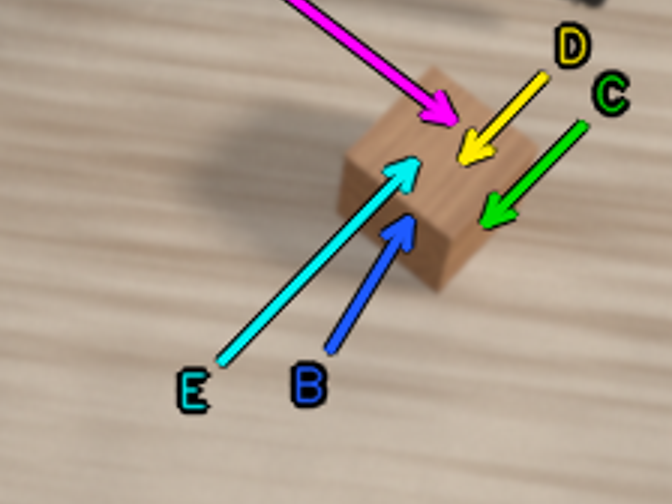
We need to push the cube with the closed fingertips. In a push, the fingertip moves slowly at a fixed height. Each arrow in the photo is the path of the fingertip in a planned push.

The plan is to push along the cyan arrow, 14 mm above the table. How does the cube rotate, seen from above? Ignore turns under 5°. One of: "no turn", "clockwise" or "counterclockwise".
clockwise
